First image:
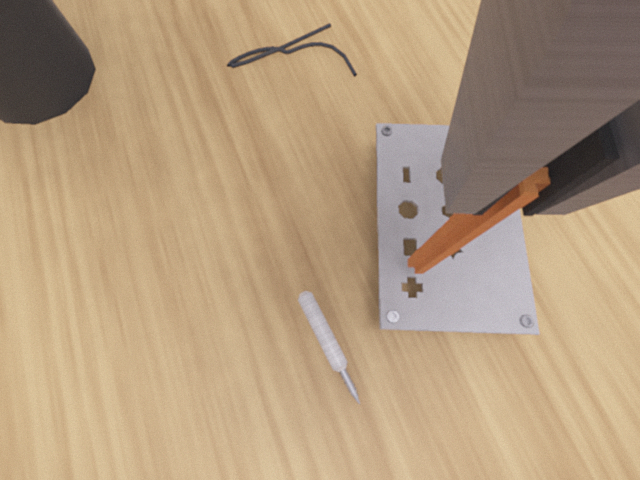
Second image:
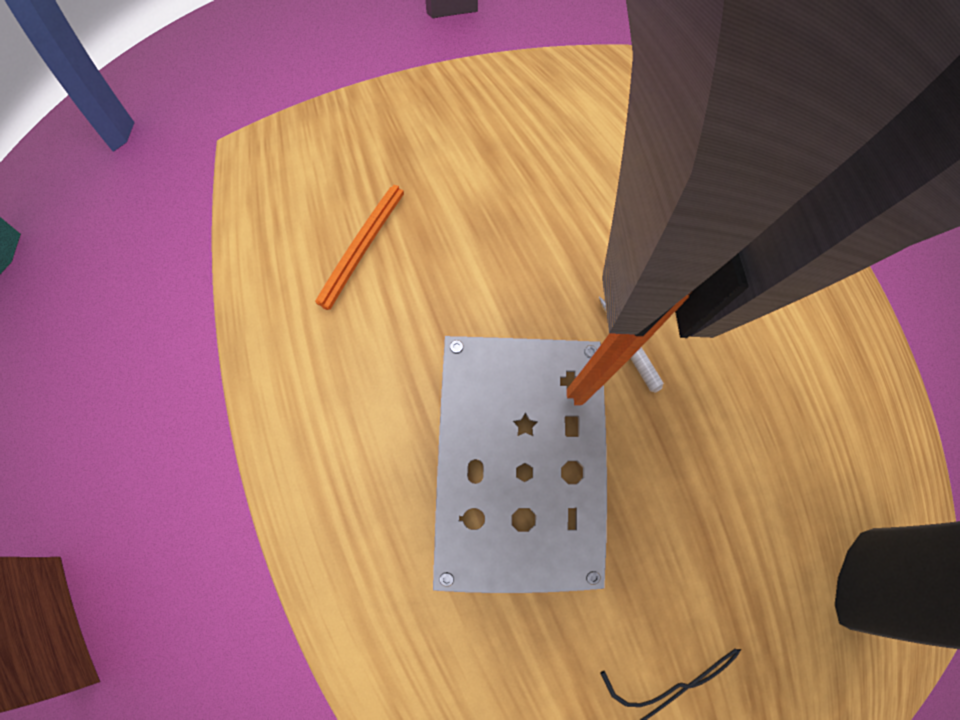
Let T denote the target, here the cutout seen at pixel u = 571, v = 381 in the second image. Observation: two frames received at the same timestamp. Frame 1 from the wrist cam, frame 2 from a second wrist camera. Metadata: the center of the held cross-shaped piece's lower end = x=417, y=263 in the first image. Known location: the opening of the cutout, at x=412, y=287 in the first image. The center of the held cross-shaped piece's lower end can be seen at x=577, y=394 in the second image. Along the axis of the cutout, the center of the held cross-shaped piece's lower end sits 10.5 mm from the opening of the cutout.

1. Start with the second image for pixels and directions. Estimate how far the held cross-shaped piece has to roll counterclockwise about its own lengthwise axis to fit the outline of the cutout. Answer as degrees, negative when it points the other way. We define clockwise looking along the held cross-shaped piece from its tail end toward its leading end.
-1
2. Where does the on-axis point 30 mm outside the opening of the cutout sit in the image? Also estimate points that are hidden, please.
x=590, y=359
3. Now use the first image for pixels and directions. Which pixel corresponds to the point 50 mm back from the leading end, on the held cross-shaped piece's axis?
x=459, y=229
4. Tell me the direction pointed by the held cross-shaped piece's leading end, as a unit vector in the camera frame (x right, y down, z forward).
[0.01, 0.28, 0.96]
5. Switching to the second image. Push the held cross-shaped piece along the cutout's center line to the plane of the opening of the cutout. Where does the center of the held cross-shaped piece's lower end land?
x=571, y=400
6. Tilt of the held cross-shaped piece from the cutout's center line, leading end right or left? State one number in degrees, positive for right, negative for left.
-1
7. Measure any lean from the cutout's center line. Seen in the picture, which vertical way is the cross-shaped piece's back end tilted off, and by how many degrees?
Up, 2°
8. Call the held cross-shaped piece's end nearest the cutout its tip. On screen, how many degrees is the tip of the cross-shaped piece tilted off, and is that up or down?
2°, down
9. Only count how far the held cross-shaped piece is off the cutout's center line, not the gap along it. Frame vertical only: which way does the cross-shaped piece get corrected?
Toward the top
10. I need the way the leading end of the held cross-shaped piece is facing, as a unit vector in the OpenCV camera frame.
[-0.01, 0.36, 0.93]
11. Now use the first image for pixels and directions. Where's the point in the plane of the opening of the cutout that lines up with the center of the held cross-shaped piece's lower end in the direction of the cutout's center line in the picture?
x=411, y=269
